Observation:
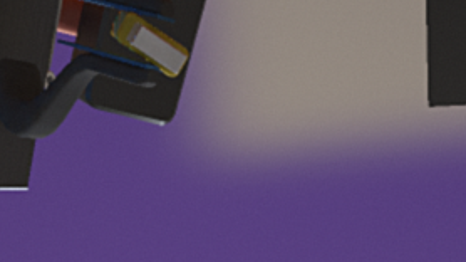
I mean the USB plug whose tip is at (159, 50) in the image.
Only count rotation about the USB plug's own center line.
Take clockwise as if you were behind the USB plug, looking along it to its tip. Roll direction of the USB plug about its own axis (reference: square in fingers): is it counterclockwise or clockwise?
counterclockwise

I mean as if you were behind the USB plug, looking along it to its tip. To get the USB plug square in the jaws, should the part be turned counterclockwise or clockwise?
clockwise

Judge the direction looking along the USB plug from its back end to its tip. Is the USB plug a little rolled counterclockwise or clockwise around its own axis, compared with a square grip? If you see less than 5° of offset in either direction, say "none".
counterclockwise
